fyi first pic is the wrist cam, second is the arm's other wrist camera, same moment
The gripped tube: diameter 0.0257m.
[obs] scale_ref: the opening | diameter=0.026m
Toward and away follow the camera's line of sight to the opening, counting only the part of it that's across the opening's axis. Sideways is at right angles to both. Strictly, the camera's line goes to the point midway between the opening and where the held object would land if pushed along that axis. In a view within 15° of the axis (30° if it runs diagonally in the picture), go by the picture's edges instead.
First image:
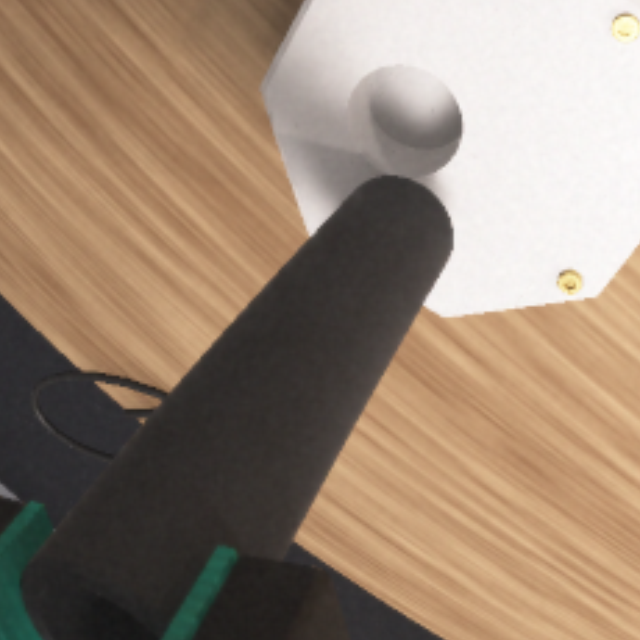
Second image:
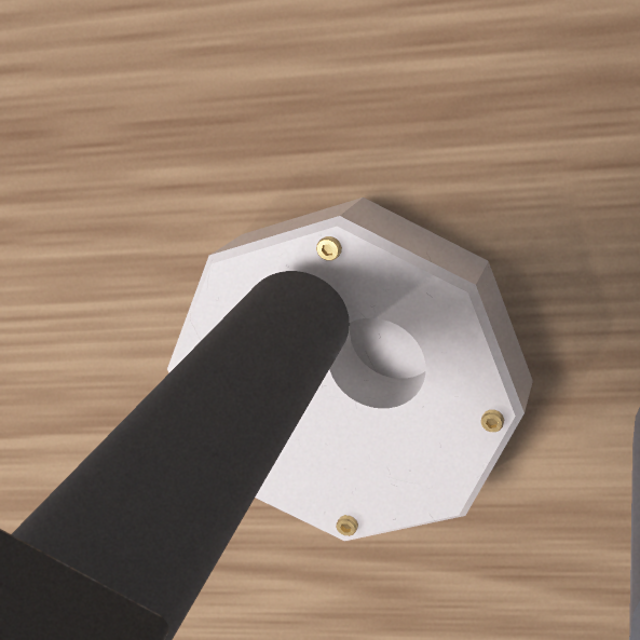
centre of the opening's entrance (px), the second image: [376, 364]
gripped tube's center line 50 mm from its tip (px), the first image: [310, 349]
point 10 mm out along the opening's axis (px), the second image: [363, 383]
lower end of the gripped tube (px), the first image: [397, 231]
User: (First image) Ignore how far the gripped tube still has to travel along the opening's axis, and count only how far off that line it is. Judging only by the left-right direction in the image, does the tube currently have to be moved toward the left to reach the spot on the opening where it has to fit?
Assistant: Yes
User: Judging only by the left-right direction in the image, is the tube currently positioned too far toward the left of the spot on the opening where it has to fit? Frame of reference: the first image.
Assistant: No
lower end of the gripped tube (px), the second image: [296, 319]
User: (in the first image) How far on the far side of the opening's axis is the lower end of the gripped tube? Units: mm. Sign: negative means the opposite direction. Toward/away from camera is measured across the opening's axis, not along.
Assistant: 20
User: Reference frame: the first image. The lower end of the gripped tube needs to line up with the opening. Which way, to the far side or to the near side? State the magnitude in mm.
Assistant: near side, 20 mm
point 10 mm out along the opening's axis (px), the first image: [392, 140]
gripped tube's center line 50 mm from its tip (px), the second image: [208, 436]
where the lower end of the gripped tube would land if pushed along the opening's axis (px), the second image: [309, 307]
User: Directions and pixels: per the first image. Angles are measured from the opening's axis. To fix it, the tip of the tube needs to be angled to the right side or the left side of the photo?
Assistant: It needs to be angled to the left side.
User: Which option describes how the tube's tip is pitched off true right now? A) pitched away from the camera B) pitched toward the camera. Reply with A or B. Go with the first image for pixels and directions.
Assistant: A
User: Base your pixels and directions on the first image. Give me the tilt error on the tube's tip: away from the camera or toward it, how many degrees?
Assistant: Away from the camera, 2°
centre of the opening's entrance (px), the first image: [403, 122]
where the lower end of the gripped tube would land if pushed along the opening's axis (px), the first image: [405, 215]
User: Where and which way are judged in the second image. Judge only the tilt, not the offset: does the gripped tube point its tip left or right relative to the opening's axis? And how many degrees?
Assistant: left, 4°
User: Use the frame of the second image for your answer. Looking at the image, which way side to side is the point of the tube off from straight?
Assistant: Left
